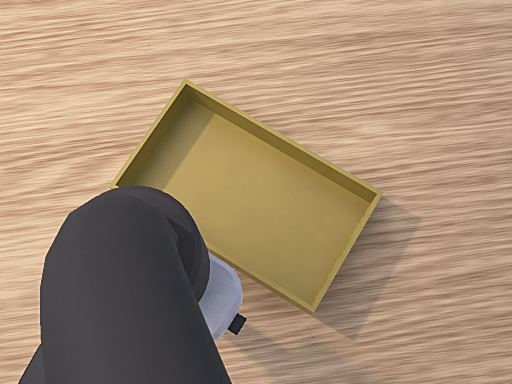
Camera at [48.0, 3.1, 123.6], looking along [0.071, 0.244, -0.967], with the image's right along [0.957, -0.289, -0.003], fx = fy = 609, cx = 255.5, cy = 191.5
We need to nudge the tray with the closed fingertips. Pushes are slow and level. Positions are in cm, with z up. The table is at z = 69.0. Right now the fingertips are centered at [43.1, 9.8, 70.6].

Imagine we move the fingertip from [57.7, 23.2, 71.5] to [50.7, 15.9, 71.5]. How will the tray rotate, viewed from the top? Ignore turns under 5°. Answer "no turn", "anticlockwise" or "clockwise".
no turn
